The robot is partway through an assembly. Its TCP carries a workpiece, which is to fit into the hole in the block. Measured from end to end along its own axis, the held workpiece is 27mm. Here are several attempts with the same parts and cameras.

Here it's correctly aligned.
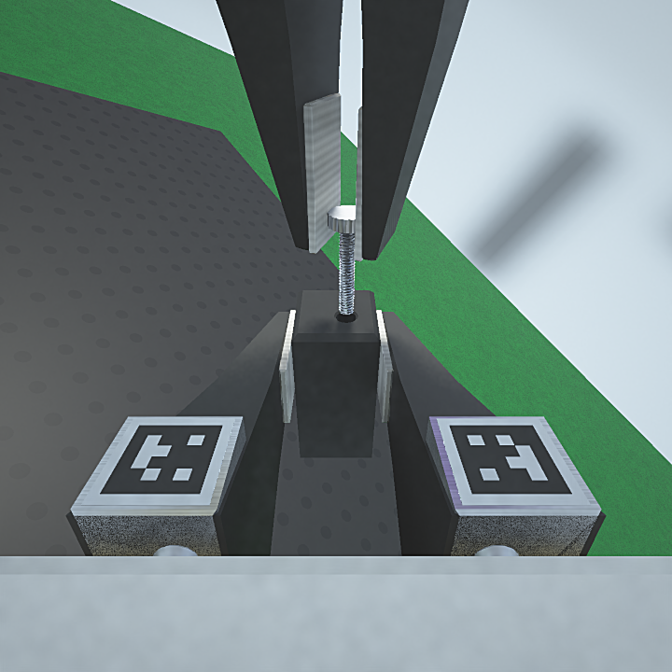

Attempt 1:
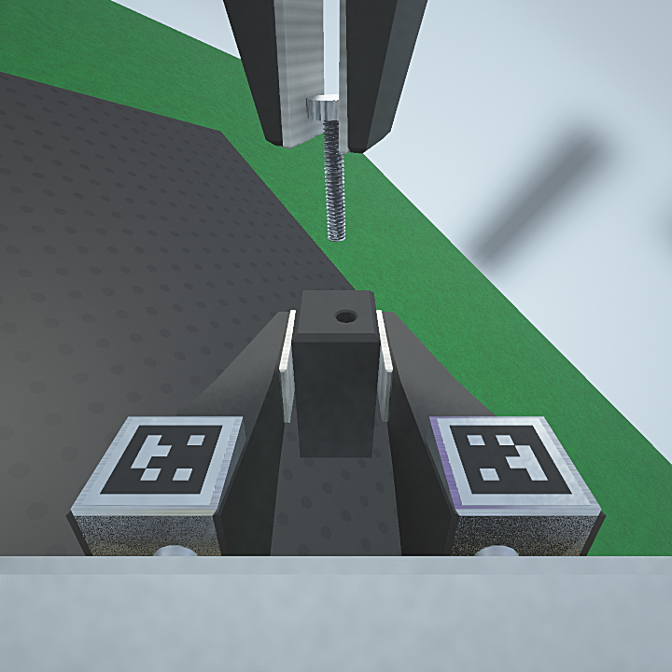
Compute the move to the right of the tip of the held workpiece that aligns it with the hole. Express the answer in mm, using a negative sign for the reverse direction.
2.5
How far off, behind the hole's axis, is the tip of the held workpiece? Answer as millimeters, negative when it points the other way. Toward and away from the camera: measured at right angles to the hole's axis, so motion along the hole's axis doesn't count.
-8.3
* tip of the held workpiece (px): (336, 238)
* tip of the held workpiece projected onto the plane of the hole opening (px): (336, 333)
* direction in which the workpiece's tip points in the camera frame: [0.03, 0.82, 0.57]

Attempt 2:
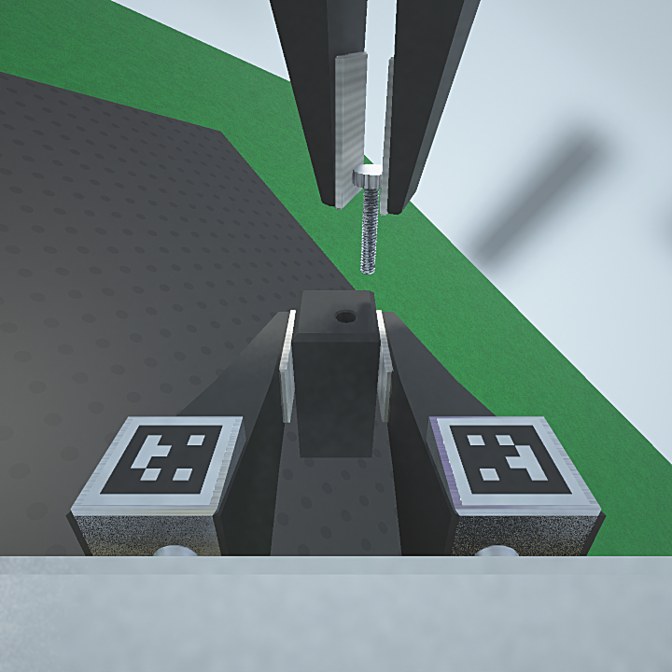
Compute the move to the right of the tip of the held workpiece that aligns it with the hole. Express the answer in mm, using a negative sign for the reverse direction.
-5.5
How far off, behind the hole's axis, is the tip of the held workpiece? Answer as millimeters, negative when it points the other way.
9.9
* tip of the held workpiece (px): (367, 271)
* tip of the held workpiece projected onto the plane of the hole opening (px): (366, 297)
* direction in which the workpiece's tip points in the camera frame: [0.00, 0.81, 0.59]

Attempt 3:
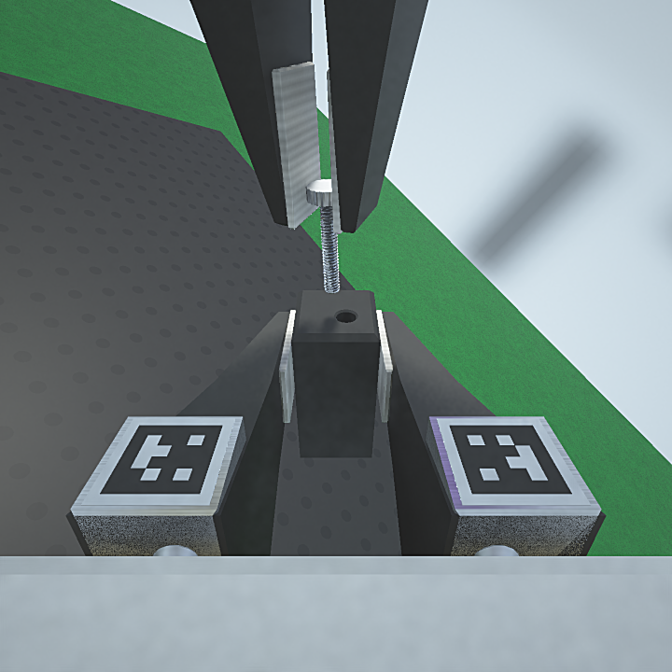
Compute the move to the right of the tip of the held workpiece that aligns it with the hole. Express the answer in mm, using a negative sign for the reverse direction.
3.9
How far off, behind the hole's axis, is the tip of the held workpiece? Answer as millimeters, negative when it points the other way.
1.4
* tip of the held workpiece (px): (332, 290)
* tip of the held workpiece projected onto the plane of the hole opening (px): (332, 313)
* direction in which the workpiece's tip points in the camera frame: [0.04, 0.81, 0.59]

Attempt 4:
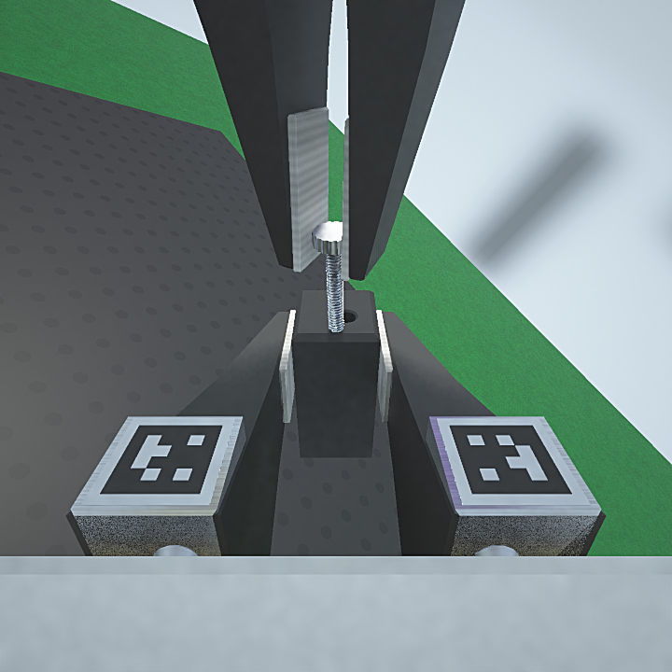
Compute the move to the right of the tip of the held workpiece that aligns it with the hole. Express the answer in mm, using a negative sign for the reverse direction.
2.6
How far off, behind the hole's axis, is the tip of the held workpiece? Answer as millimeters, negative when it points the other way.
-6.2
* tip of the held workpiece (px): (336, 328)
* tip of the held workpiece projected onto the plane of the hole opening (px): (336, 328)
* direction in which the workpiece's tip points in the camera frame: [0.02, 0.77, 0.64]

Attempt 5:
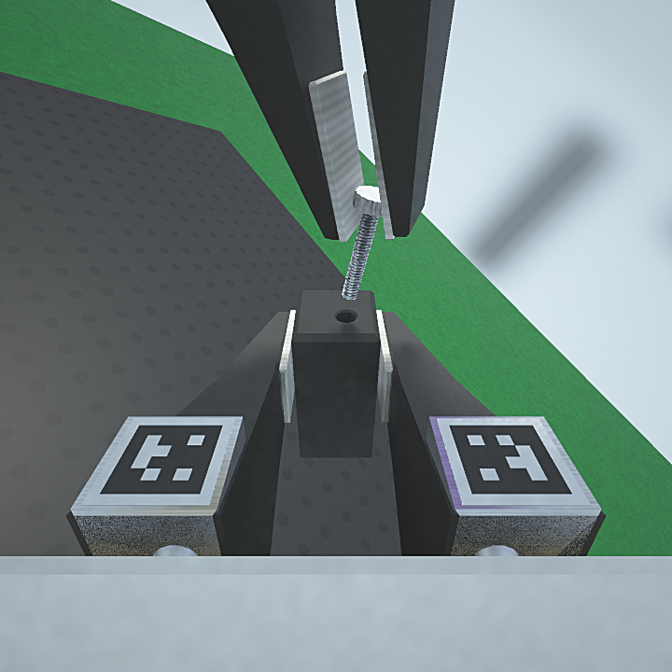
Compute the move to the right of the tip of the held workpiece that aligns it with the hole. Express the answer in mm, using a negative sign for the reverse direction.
-0.6
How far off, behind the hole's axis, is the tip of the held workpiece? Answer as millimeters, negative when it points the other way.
-1.4
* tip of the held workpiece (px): (348, 296)
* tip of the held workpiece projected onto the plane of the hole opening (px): (348, 318)
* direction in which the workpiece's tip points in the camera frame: [-0.20, 0.77, 0.61]

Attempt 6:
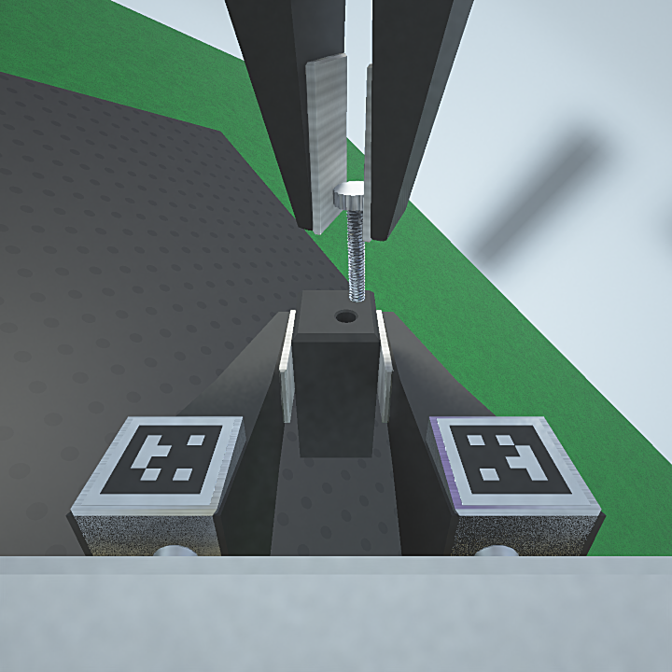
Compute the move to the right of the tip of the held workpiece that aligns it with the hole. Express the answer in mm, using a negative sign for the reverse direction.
-2.8
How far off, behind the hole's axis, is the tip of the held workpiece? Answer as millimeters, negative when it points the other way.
-5.4
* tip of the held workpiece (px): (357, 298)
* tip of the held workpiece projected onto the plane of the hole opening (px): (356, 327)
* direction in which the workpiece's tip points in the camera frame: [0.04, 0.80, 0.59]
